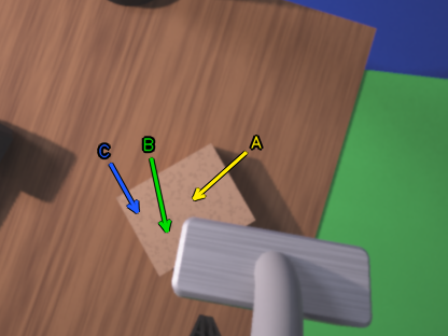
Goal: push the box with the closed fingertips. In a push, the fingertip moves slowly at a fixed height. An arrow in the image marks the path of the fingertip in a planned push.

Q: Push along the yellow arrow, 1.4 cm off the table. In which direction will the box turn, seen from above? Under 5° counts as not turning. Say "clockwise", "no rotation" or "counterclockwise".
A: no rotation
